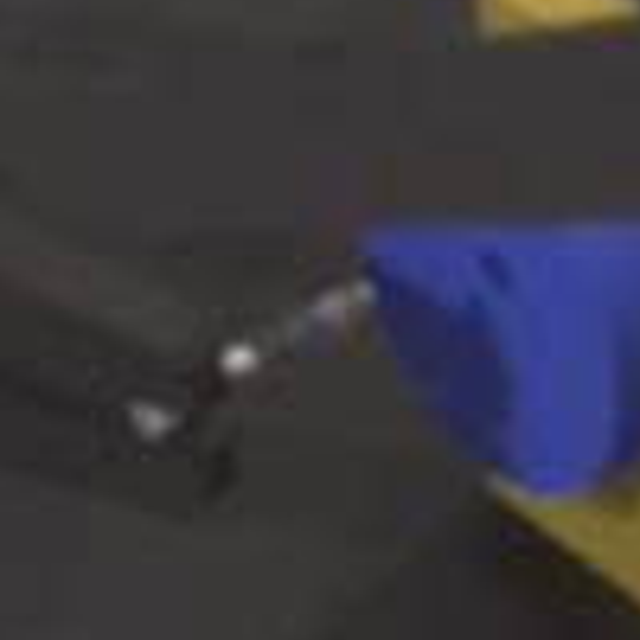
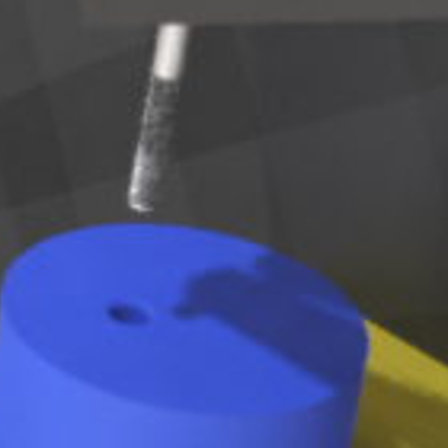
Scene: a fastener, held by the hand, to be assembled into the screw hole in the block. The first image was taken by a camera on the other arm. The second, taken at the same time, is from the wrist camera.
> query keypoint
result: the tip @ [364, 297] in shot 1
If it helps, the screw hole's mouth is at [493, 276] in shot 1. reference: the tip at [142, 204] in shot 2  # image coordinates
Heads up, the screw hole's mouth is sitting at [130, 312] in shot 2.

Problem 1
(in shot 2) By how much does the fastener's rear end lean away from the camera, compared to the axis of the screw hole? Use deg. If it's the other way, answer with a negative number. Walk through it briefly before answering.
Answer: Tip at [142, 204]
10 mm back along its center line: [160, 110]
If it were straight, that would be at [155, 111]
The difference has a component of 1.6 px away from the camera
At about 3.62 px/mm, that's 1.6 / 3.62 = 0.4 mm
Its rear end leans asin(0.4 / 10) = 2° that way, so its tip points towards the camera
Answer: 2

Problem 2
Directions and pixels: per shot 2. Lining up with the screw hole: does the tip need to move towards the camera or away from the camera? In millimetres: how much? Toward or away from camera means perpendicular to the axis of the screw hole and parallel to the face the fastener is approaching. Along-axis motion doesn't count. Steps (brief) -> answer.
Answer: Shot 2: tip at [142, 204], screw hole at [130, 312]
Shot 1: tip at [364, 297], screw hole at [493, 276]
Let g be the gap along the axis, d the offset away from shot 2's camera, and s the offset to the right in shot 2
s ≈ -0.4 mm
In shot 2 it looks 10.5 mm out along the axis: 0.87 g + 0.49 d = 10.5
In shot 1 it looks -3.5 mm across the axis (down is positive): 1.0 d + 0.05 s = -3.5
Solving: g = 14.0 mm, d = -3.5 mm
Answer: 3.5 mm away
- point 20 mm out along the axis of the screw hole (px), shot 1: [328, 356]
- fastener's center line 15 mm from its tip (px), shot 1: [235, 367]
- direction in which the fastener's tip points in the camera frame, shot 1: [0.82, -0.42, 0.39]
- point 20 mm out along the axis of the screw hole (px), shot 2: [156, 136]
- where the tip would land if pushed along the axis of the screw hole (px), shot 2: [124, 328]
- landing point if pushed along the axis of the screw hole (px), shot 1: [478, 243]

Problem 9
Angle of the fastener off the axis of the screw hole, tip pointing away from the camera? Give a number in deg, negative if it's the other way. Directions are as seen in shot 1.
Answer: -2

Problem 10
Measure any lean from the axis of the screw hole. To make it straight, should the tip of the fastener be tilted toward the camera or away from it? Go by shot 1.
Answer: The tip should be tilted 2° away from the camera.
